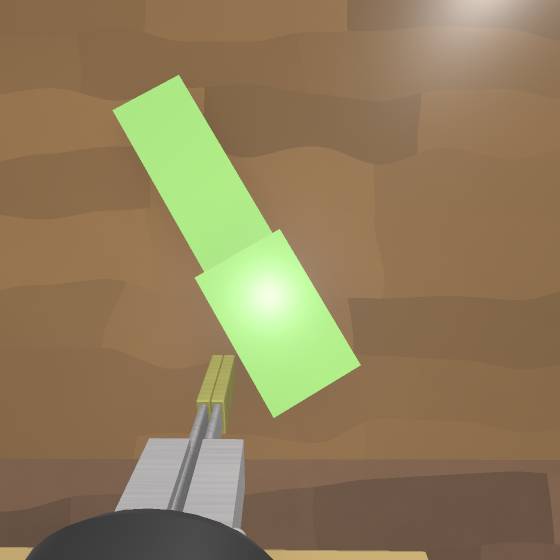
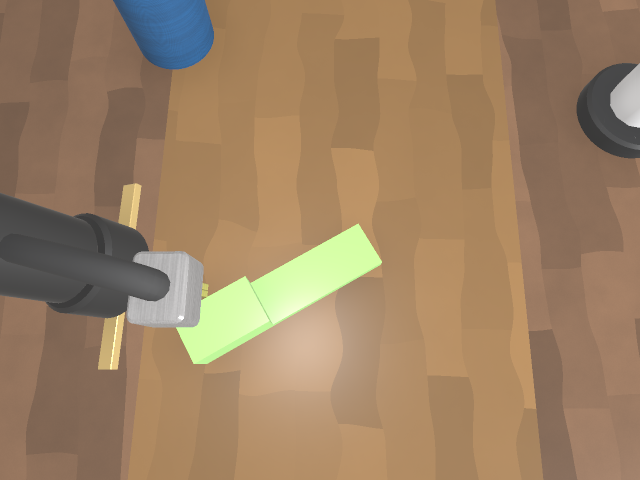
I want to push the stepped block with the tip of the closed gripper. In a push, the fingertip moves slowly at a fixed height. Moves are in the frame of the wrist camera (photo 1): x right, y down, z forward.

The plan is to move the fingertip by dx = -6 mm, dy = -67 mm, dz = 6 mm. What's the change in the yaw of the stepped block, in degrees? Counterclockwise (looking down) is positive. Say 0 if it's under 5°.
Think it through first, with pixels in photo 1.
The push goes from [224, 369] to [215, 233].
In photo 1, it goes mostly up.
The center of mass is at [249, 271].
The push's line passes left of the center of mass.
Pushing up, left of the center of mass, turns it clockwise.
Answer: -10
